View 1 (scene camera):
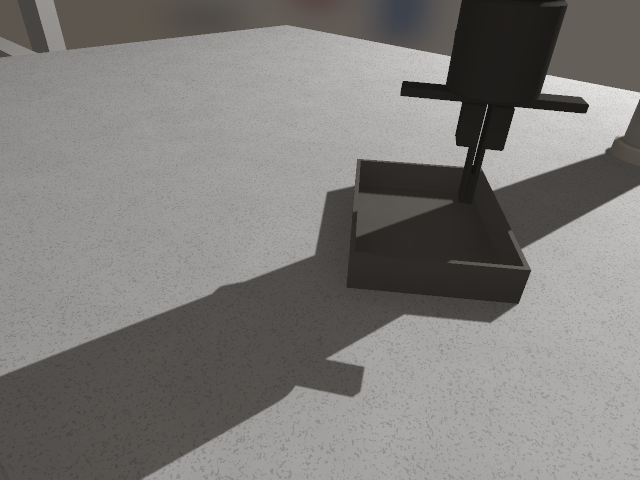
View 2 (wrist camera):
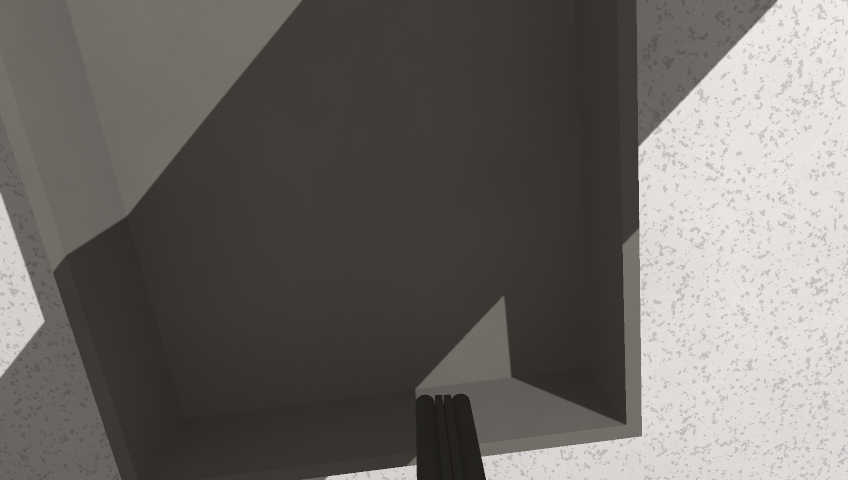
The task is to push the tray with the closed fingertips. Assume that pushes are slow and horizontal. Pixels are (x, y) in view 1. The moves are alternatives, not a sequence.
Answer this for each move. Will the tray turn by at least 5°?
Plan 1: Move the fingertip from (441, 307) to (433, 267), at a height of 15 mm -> No
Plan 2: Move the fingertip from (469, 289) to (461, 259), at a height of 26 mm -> No
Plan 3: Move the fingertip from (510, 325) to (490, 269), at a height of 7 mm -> Yes
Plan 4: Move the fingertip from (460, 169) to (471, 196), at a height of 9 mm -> Yes
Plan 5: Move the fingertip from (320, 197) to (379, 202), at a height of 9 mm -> Yes
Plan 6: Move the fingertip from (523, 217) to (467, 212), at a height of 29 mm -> No
